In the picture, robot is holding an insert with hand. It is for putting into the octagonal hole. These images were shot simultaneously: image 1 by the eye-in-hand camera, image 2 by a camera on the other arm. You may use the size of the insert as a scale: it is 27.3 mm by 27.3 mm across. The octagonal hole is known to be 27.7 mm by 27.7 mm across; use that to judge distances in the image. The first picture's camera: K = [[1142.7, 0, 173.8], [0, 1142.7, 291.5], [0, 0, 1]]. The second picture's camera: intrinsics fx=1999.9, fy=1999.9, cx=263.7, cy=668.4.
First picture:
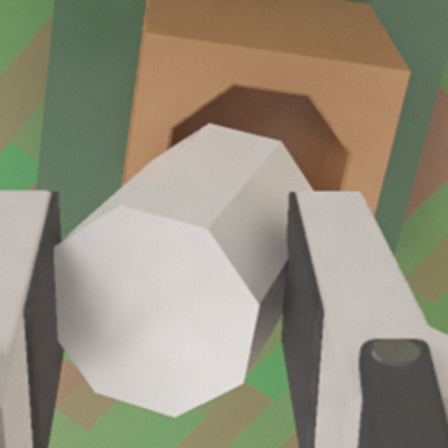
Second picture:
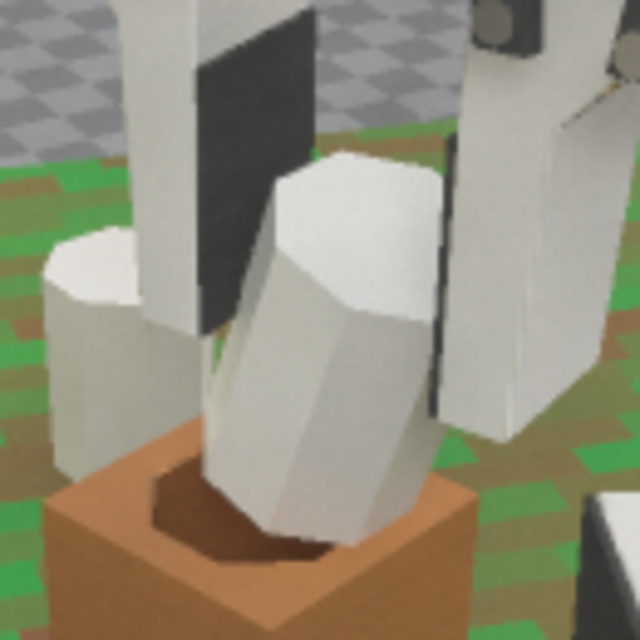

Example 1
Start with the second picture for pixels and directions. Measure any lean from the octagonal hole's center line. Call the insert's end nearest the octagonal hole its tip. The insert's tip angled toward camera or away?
away
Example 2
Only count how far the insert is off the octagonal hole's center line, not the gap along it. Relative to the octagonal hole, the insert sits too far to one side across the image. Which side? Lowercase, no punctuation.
right
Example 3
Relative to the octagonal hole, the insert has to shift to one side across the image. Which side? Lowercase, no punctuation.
left
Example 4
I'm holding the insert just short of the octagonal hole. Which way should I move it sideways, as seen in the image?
Left.
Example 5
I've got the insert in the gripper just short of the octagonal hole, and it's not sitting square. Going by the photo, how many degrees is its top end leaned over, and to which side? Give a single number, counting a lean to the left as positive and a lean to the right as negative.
-14°
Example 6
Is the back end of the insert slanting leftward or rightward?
It slants rightward.
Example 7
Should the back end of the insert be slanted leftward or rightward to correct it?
It should be slanted leftward.
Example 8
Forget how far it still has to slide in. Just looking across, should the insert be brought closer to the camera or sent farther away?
closer
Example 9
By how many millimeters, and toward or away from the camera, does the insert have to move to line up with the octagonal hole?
1.6 mm toward the camera.
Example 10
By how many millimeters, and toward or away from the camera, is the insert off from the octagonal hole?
1.6 mm away from the camera.
